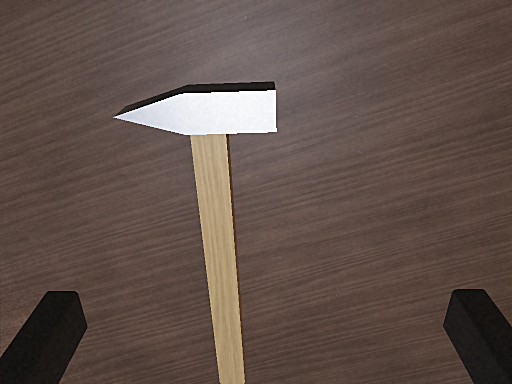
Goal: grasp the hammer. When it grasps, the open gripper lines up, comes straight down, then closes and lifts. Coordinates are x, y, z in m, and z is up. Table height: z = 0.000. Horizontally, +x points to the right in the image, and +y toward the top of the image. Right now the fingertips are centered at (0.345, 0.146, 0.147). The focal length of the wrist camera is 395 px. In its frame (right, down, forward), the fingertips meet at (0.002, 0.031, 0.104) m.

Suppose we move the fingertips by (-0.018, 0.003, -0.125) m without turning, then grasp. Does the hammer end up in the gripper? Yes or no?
No

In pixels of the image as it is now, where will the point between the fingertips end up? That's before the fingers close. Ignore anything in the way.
(229, 137)

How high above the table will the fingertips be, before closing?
0.022 m

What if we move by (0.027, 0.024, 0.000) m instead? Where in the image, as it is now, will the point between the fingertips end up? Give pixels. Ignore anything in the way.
(379, 232)

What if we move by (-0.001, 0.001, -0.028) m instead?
(259, 243)

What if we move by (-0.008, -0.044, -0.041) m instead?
(243, 318)

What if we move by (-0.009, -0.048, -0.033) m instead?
(238, 340)

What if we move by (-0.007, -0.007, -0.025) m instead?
(242, 269)
